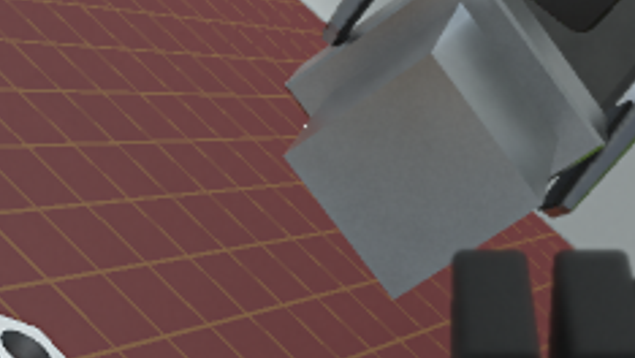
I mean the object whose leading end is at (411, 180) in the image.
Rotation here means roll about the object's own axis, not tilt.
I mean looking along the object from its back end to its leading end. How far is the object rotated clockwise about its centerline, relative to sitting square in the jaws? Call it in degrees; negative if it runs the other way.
-15.9
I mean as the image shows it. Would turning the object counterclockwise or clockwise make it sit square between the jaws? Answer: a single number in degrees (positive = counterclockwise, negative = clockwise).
15.9
